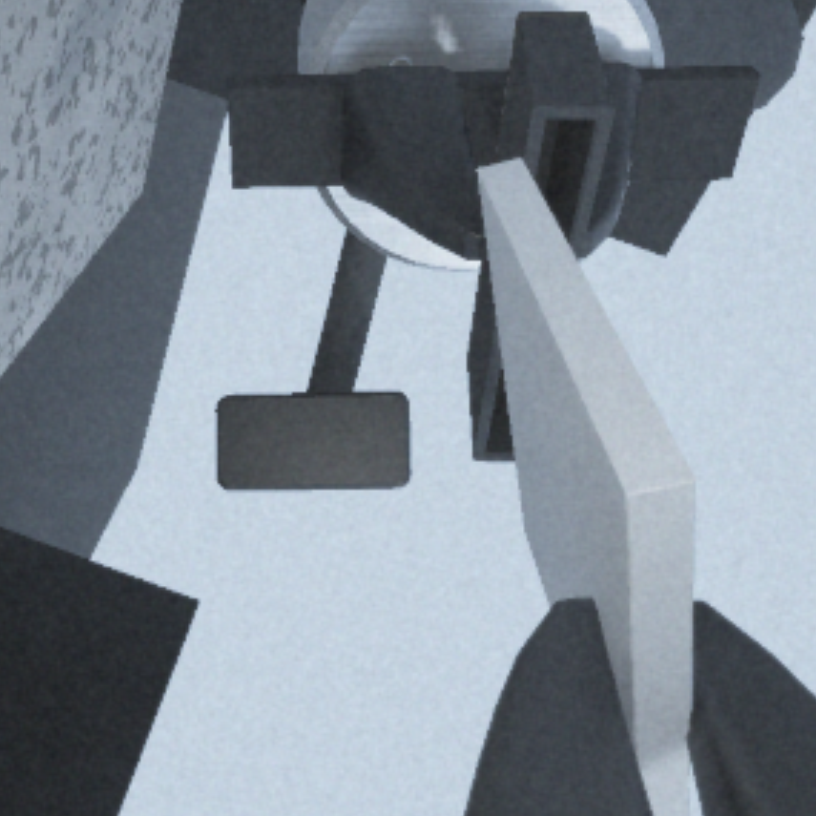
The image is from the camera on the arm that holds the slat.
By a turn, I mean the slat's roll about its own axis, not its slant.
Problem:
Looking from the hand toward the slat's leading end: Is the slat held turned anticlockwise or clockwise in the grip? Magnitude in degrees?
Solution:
Anticlockwise, 12°
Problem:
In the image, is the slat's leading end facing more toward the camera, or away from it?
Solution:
Away
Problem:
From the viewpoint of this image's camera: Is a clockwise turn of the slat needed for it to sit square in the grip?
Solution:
Yes
